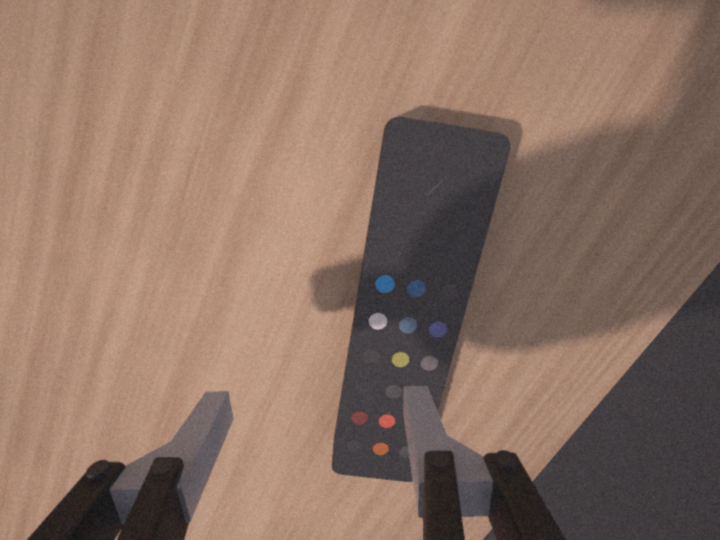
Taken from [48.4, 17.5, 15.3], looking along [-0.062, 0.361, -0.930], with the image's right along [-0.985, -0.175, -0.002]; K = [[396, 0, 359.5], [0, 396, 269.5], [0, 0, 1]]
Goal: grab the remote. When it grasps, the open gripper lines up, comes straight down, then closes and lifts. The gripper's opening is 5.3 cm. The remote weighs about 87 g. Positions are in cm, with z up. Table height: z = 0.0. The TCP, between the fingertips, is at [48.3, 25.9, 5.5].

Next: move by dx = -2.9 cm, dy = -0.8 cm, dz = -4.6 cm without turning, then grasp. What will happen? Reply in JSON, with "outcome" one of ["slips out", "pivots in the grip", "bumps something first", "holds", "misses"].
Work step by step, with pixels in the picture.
Open fingertips: [337, 323] and [466, 319]
Their height above the table: 0.9 cm
Way in: clear.
The fingers overlap it by 0.8 cm from their tips.
Width at the pads: 4.3 cm
Once gripped, the pads press on it about 10° from head-on.
Weight: about 87 g
Center of mass: [404, 323], 0.2 cm horizontally from the middle of where it's gripped
The pads can hold that.
Answer: {"outcome": "holds"}
